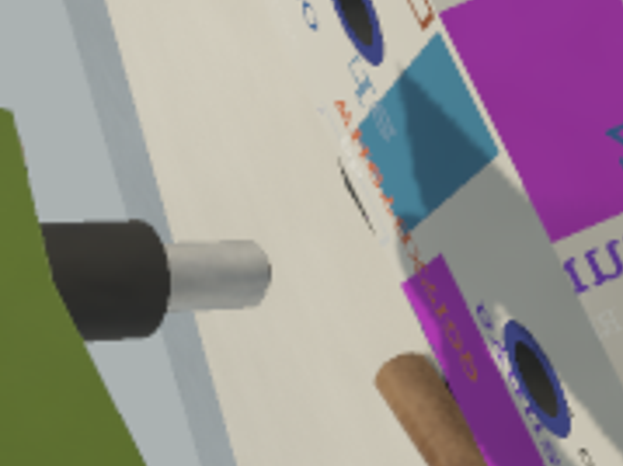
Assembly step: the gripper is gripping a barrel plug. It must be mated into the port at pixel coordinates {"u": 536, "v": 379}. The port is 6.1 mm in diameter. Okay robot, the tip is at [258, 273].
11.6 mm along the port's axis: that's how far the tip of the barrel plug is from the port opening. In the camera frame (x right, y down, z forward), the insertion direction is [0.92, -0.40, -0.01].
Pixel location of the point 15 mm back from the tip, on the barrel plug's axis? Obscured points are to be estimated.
[93, 281]
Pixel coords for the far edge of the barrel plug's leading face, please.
[244, 277]
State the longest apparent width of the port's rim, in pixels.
85 px
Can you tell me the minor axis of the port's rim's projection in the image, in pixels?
25 px
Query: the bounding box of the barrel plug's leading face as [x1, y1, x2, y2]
[244, 249, 271, 297]
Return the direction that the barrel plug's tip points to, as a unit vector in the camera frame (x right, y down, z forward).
[0.93, -0.05, 0.35]
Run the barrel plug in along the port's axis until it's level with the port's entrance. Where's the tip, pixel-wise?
[391, 216]
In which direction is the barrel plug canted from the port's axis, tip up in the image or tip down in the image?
Down
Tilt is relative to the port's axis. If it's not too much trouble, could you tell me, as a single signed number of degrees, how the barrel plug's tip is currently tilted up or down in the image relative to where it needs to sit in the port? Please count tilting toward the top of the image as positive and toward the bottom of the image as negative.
-16°
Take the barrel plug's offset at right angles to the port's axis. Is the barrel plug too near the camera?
No
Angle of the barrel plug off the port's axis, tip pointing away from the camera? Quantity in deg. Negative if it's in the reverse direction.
25
